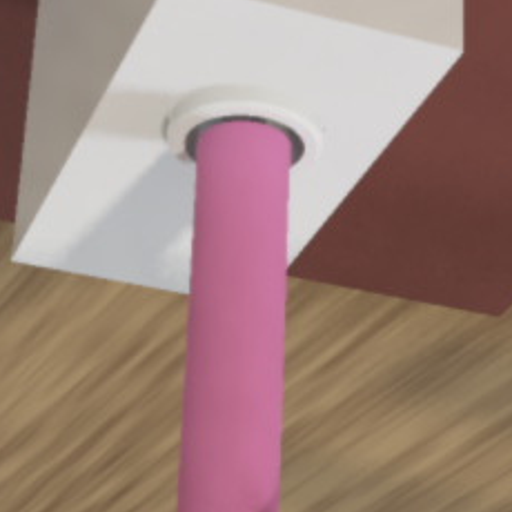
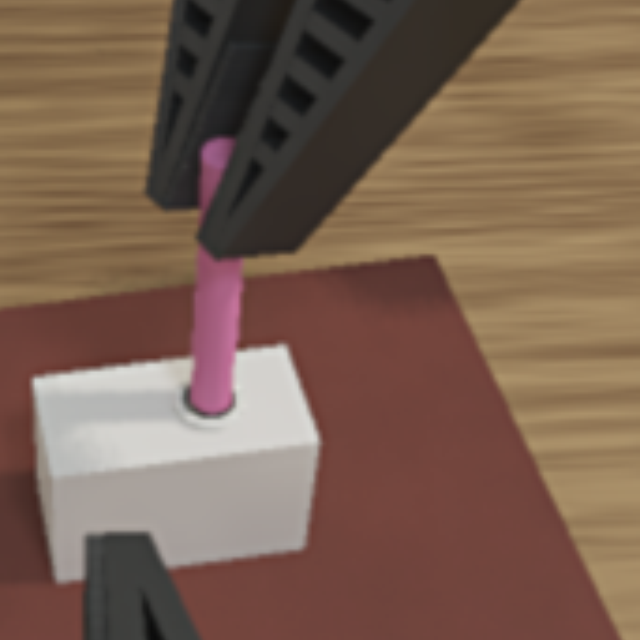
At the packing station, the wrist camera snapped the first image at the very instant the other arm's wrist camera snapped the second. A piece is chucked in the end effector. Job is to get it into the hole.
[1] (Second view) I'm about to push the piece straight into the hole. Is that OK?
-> Yes. It's lined up and straight, so guide it straight in.
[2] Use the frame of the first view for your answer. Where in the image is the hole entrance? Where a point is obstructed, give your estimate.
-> (244, 146)
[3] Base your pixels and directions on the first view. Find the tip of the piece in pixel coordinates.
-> (244, 145)
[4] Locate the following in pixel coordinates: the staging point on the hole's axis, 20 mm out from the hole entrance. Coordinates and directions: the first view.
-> (234, 371)
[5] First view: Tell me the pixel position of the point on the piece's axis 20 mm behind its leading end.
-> (233, 371)
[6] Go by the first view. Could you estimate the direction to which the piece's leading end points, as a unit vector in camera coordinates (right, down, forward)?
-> [0.00, -0.88, 0.48]
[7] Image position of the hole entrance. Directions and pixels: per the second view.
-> (209, 398)
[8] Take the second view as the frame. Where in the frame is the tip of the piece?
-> (211, 397)
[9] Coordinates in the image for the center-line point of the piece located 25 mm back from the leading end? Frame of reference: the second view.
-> (217, 299)
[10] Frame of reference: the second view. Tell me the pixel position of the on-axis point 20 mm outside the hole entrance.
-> (214, 321)
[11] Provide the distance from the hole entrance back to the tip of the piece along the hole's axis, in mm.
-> 0.2
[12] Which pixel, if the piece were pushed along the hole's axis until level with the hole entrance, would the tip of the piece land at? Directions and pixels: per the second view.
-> (211, 397)
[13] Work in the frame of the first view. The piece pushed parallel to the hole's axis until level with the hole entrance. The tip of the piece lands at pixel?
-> (244, 143)
